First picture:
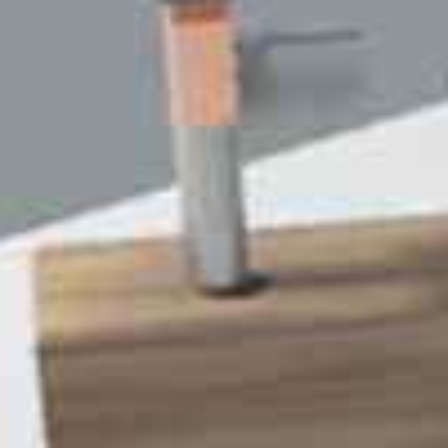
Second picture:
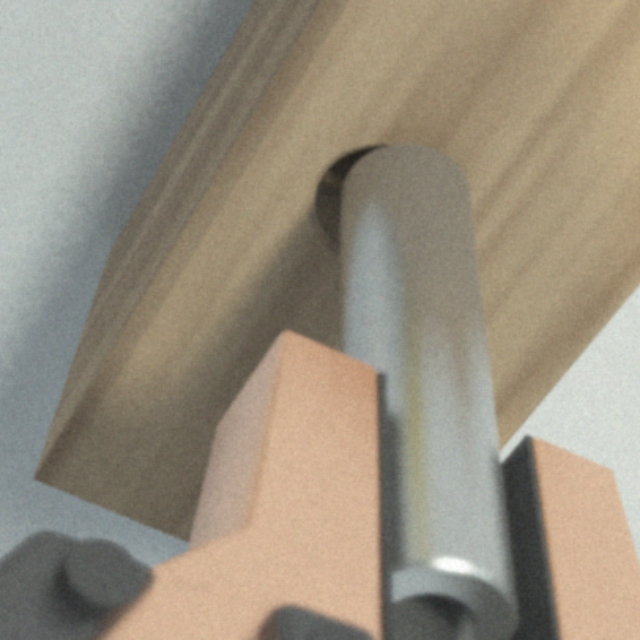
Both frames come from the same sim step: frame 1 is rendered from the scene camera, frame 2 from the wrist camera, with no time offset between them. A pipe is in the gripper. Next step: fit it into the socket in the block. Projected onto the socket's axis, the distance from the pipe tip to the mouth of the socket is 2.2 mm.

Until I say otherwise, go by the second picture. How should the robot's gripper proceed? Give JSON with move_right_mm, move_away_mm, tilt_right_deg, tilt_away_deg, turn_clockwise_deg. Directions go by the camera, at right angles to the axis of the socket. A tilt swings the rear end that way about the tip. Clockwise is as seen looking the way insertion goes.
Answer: {"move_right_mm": -2.4, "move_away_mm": 2.7, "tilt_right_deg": -3, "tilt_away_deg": -1, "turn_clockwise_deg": 0}

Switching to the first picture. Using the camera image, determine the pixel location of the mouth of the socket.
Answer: (235,284)

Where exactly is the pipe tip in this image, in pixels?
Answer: (217,274)

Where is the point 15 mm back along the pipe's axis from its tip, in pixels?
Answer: (212,205)

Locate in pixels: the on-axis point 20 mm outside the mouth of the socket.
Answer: (229,194)

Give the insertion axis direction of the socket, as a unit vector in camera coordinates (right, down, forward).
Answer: [0.02, 0.85, 0.53]

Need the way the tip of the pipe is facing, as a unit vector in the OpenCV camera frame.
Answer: [0.03, 0.88, 0.48]

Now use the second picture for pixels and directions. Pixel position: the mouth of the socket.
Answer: (381,208)

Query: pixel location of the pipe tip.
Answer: (405,198)

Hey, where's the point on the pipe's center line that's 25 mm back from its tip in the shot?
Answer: (413,356)

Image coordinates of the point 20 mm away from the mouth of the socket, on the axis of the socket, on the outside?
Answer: (373,324)

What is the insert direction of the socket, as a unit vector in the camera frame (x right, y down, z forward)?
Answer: [0.00, -0.57, 0.82]

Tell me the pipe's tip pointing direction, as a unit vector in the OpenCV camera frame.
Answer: [-0.05, -0.60, 0.80]

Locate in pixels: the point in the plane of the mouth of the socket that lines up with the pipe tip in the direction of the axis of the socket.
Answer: (406,187)

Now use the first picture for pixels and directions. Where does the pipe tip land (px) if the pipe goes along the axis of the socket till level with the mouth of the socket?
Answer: (218,284)
